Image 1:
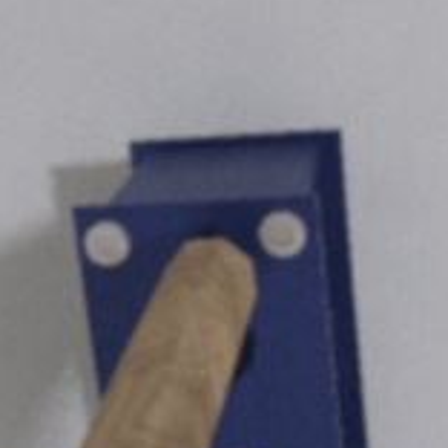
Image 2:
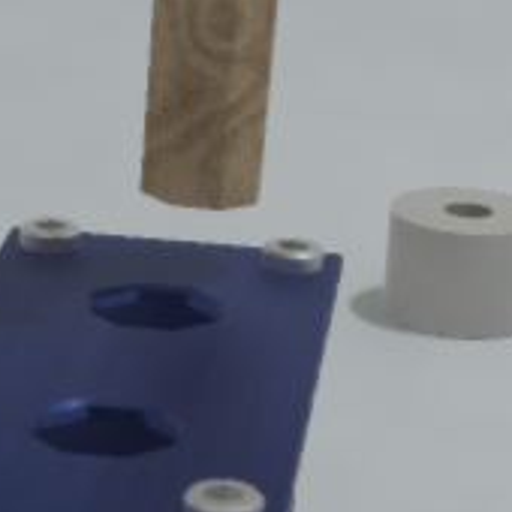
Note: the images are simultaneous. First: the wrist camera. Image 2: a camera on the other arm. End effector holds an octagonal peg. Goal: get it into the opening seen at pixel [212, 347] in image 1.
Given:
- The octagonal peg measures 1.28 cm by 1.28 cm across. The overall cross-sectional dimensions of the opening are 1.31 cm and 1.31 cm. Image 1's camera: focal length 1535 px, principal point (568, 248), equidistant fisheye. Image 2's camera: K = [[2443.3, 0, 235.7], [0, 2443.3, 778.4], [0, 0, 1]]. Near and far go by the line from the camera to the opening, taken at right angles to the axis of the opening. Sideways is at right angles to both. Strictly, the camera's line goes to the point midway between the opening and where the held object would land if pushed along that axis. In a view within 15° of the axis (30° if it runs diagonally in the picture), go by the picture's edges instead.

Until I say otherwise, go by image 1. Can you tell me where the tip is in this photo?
(211, 281)

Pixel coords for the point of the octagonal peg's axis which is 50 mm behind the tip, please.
(155, 421)

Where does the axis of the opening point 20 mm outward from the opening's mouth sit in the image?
(189, 398)

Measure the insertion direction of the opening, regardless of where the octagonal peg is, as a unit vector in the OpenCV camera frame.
[-0.05, -0.31, 0.95]

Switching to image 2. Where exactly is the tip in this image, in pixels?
(200, 191)

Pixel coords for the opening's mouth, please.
(154, 306)

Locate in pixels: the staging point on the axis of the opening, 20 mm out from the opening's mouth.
(161, 118)

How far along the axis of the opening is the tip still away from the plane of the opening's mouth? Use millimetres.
8.7 mm

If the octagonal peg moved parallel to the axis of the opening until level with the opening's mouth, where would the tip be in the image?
(197, 268)

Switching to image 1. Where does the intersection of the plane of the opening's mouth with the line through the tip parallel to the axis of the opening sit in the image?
(220, 262)

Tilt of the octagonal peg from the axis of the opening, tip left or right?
left

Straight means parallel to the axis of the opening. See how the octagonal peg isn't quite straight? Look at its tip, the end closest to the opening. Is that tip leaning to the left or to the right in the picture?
Left

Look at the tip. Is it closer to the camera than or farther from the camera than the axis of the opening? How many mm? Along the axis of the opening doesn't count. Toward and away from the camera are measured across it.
closer, 13.4 mm

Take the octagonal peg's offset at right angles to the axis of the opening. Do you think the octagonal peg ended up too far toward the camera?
Yes

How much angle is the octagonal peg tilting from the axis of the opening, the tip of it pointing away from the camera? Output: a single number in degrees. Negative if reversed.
1

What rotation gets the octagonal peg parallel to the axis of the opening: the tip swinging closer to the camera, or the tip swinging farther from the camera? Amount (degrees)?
closer, 1°
